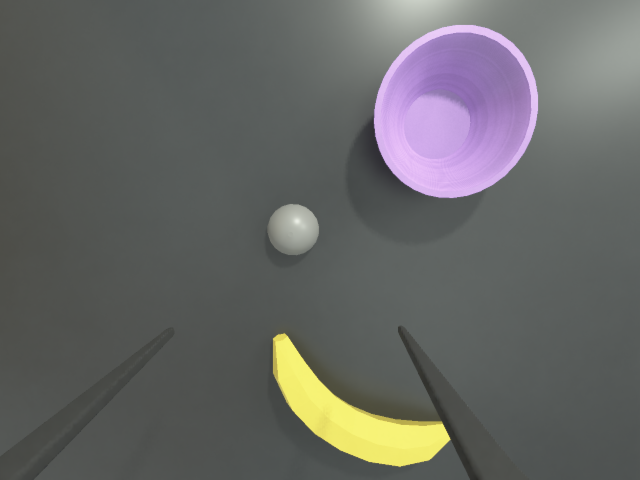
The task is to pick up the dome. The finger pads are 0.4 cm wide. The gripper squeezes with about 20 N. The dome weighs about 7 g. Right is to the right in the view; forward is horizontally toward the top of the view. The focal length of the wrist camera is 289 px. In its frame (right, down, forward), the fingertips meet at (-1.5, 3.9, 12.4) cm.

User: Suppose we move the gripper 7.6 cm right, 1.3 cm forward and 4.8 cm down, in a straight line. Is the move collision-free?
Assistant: Yes

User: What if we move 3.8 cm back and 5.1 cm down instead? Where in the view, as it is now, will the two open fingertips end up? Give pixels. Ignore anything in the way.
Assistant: (221, 345) and (374, 343)

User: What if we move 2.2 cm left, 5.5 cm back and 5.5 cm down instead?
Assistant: (192, 363) and (338, 362)
